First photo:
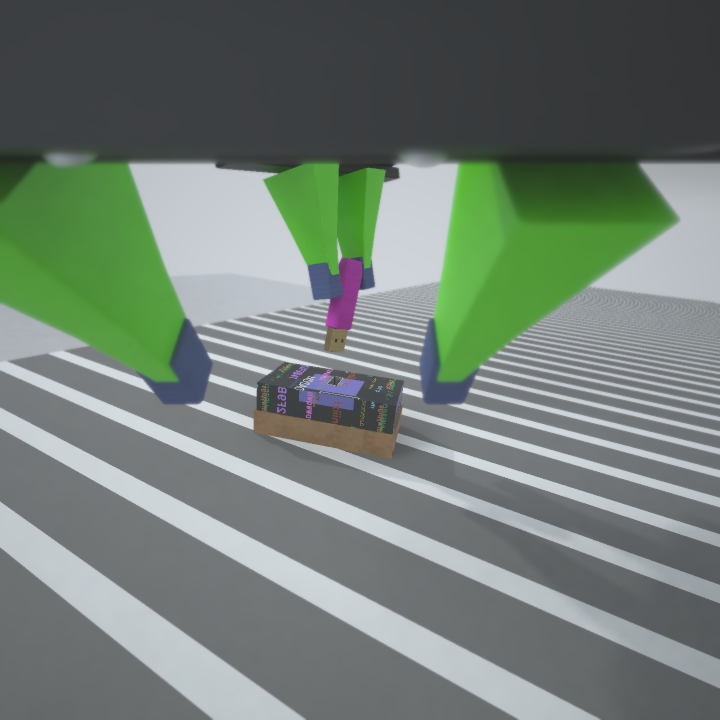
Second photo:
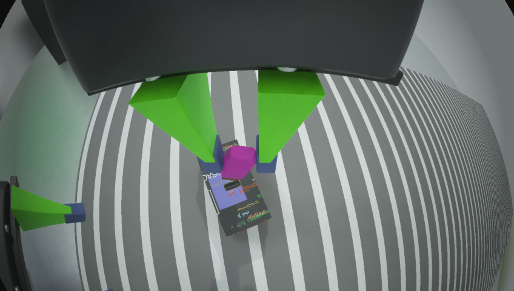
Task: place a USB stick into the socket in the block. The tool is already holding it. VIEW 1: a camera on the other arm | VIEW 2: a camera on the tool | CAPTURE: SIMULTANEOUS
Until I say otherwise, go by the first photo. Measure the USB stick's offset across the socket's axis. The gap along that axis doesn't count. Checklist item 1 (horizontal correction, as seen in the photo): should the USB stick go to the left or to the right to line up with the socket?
Right

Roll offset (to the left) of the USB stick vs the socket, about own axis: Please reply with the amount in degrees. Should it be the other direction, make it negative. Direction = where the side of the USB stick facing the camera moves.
24.8

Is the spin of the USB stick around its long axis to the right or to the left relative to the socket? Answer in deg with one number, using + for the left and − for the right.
24.8

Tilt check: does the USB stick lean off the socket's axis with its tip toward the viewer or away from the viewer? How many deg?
Toward, 7.3°

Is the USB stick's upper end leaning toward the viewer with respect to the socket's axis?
No

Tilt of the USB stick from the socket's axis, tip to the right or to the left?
Left

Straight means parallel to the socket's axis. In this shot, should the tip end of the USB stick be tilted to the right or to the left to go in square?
It should be tilted to the right.

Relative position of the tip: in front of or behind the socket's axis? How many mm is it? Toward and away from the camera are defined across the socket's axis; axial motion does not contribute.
Behind, 0.6 mm
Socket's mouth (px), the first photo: (335, 380)
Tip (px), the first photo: (333, 350)
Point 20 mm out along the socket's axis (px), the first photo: (338, 344)
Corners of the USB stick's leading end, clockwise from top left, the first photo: (323, 349), (337, 349), (344, 351), (329, 351)
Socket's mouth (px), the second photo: (232, 185)
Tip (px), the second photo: (230, 177)
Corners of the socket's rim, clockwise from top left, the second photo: (223, 185), (238, 179), (241, 185), (226, 190)
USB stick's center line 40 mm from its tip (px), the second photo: (240, 157)
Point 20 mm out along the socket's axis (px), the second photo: (231, 178)
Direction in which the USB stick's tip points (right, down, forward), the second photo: [-0.28, 0.36, 0.89]
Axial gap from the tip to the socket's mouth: 16.6 mm
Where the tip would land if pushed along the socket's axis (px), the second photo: (231, 182)
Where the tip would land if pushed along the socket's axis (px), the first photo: (331, 380)
